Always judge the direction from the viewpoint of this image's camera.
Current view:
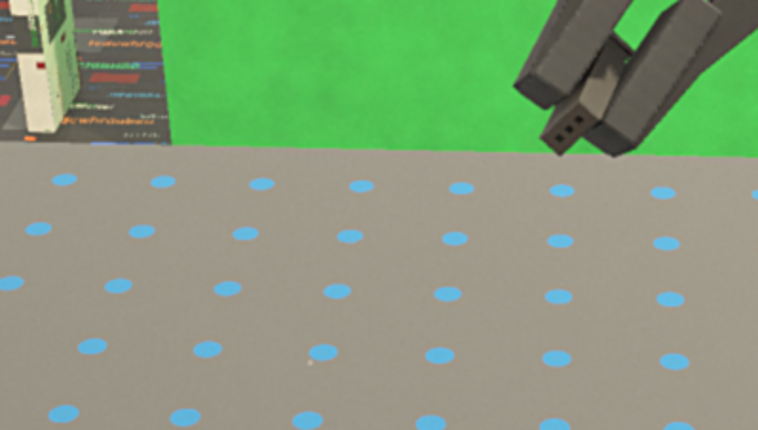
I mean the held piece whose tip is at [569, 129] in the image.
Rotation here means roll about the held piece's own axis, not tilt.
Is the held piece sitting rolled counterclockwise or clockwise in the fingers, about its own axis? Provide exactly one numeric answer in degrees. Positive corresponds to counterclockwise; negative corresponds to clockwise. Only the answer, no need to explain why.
-8
